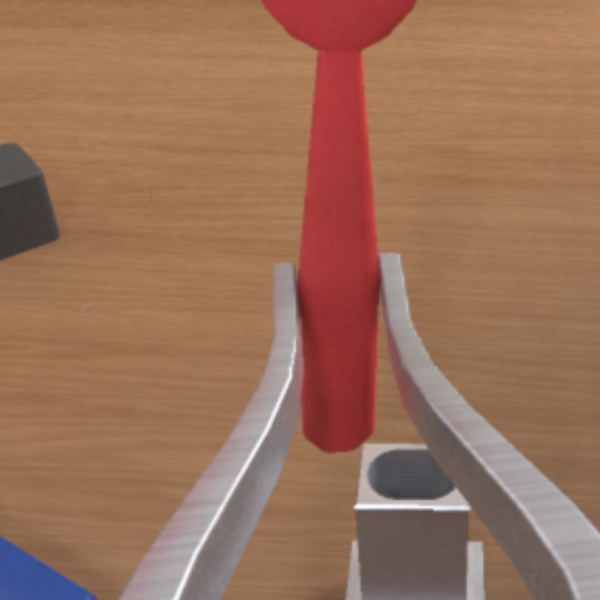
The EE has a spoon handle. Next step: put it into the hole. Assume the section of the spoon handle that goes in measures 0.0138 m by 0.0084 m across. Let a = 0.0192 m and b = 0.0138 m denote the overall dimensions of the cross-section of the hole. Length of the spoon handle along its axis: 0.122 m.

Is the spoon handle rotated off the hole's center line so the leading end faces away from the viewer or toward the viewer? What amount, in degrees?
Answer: 1 deg away
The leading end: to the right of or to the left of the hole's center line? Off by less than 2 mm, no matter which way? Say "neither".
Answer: Left
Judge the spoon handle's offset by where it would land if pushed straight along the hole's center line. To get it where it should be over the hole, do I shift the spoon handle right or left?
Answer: right
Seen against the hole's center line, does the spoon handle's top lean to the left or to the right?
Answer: Right
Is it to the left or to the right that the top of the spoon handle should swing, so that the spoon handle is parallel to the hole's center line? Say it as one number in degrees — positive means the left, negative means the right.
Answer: 3
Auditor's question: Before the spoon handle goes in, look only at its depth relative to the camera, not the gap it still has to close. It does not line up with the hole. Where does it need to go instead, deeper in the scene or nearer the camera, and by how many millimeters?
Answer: Deeper in the scene, 2 mm
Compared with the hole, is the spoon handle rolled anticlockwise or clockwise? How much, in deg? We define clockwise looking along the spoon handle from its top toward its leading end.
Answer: 9 deg anticlockwise
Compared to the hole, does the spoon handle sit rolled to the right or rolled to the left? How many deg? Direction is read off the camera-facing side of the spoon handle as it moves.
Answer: 9 deg right
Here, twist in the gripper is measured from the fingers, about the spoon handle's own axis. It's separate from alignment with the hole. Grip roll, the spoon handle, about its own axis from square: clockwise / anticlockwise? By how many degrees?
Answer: 0 deg
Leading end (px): (338, 442)
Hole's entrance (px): (413, 473)
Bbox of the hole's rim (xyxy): [367, 448, 460, 500]
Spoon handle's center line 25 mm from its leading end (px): (338, 345)
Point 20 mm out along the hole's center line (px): (412, 403)
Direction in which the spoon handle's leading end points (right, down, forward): [-0.07, 0.82, 0.57]
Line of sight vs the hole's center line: 42 deg
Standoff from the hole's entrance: 13 mm
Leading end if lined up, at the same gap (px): (412, 429)
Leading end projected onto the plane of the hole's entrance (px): (342, 487)
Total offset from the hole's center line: 15 mm
